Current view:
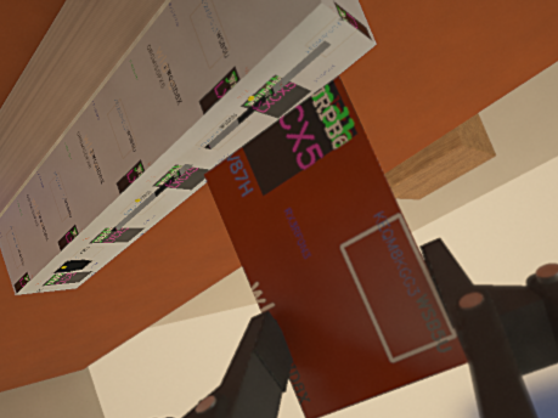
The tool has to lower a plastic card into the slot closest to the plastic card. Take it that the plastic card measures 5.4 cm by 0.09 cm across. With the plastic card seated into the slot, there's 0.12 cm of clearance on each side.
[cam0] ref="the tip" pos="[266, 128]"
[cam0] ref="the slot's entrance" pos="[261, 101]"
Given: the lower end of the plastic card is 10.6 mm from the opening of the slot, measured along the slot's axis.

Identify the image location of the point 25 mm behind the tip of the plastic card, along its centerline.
[298, 202]
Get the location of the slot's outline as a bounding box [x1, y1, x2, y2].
[203, 40, 331, 149]
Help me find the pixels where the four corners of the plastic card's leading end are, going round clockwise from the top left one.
[206, 171], [334, 77], [335, 78], [208, 172]
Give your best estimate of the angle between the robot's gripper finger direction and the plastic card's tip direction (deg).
58.4°
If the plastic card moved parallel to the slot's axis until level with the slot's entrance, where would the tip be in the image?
[254, 97]
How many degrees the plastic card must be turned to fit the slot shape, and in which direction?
8.5° counterclockwise
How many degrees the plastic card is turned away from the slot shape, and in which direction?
8.5° clockwise
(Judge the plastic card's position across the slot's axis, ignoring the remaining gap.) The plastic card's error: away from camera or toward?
Toward the camera.
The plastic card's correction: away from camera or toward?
Away from the camera.
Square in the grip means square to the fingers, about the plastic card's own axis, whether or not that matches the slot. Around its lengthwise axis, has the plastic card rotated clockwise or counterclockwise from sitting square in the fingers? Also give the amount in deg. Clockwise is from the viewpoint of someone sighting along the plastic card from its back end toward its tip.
Counterclockwise, 12.1°
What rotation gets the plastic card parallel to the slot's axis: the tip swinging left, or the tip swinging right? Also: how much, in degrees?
Right, 2.4°
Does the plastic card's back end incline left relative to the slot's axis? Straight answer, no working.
No
